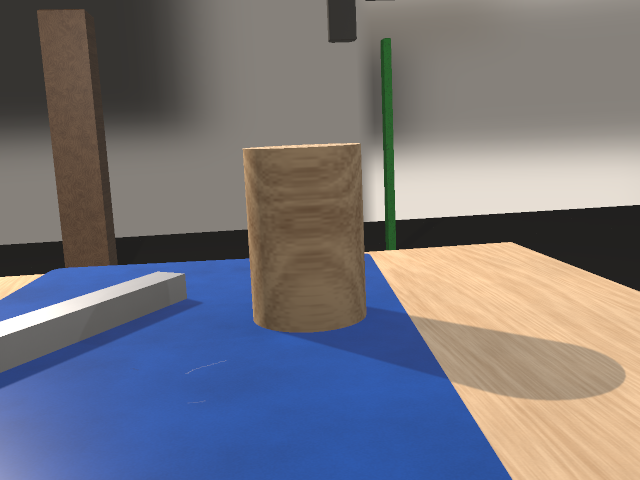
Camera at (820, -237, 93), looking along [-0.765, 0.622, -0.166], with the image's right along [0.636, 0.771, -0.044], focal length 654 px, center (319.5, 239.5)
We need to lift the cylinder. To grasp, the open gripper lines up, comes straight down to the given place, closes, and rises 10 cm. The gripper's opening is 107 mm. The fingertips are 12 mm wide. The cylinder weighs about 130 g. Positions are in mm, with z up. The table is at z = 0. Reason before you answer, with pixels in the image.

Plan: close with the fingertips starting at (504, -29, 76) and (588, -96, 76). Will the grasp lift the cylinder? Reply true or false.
Open fingertips: (249, 163) and (226, 176)
Their height above the table: 76 mm
Way in: clear.
The fingers overlap it by 10 mm from their tips.
They meet a corner or a slope.
That's too steep for friction to hold.
Answer: false
